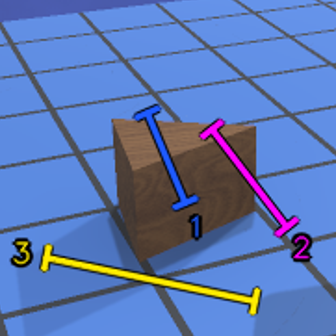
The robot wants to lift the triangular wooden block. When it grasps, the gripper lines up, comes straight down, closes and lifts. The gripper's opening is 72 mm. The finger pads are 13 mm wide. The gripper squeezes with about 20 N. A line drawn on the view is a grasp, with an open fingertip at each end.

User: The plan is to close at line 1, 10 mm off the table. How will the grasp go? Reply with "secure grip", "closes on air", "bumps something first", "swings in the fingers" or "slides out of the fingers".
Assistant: bumps something first
